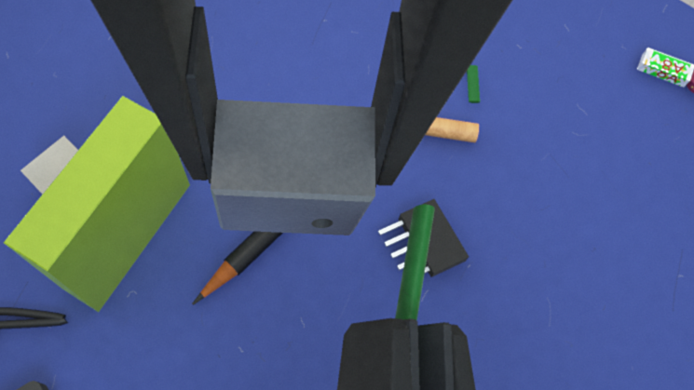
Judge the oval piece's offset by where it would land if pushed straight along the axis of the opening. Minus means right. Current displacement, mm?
-19 mm
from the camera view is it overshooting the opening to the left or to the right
to the right
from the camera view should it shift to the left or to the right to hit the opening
to the left
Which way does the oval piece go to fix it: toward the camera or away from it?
Away from the camera, 22 mm.
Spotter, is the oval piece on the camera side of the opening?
Yes
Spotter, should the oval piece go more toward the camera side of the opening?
No
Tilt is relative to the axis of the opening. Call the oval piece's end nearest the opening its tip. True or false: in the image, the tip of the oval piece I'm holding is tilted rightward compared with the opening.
True
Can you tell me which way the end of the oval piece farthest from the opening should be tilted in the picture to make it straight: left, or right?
Right
